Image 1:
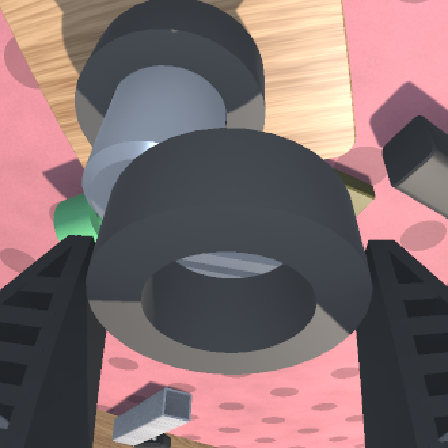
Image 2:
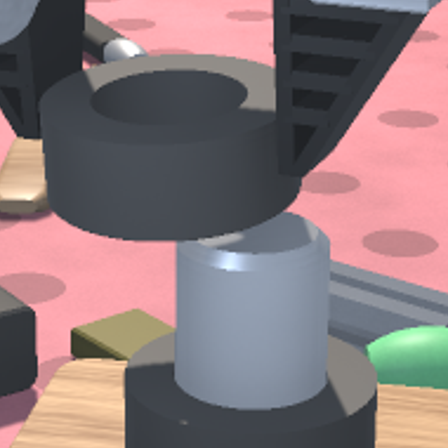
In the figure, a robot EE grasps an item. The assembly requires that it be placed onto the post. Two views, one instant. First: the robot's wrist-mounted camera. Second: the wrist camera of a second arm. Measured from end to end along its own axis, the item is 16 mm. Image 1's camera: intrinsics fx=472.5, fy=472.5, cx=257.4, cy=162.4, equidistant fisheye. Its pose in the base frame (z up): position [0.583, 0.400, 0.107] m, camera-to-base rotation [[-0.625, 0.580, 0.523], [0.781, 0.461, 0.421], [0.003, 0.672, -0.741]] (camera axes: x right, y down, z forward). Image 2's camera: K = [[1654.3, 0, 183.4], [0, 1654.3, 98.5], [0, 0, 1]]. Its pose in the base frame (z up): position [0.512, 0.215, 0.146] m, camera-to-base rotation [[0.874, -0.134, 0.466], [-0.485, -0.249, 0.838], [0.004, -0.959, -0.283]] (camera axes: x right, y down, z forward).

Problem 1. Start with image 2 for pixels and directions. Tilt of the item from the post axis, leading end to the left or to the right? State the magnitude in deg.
Right, 3°
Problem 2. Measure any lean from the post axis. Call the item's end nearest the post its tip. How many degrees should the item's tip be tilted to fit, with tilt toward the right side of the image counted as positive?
-3°
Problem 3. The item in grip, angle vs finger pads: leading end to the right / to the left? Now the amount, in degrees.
Right, 1°
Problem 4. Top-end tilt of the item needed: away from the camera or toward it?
The top end needs tilting 4° away from the camera.
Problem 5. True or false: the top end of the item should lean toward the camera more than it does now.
False
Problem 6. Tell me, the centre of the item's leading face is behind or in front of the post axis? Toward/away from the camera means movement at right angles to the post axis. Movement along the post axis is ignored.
Behind
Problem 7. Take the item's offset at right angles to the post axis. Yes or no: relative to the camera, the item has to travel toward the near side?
Yes
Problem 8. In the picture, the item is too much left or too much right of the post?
Too much left
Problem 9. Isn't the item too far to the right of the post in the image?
No
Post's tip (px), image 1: (147, 203)
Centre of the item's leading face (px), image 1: (230, 231)
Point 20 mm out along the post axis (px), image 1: (127, 304)
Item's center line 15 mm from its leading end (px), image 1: (228, 305)
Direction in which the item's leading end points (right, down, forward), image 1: [-0.03, -0.61, 0.80]
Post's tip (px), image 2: (253, 229)
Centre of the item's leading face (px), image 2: (174, 188)
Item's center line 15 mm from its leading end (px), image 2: (169, 100)
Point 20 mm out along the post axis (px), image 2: (255, 107)
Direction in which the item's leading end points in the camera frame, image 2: [0.05, 0.94, 0.35]
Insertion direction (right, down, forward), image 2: [0.00, 0.96, 0.28]
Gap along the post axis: 4.4 mm
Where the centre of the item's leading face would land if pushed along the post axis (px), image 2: (174, 213)
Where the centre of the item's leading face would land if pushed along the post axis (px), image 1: (231, 211)
